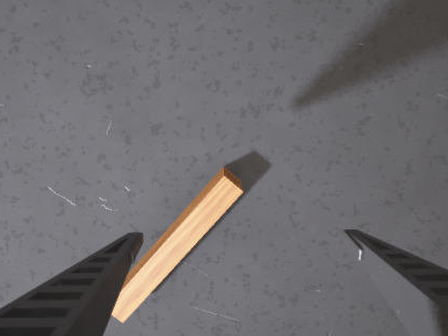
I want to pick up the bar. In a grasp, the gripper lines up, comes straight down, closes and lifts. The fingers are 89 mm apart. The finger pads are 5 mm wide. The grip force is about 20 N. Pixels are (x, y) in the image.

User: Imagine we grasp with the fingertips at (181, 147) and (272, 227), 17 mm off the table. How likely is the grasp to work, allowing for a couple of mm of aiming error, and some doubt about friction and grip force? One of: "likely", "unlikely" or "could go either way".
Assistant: likely
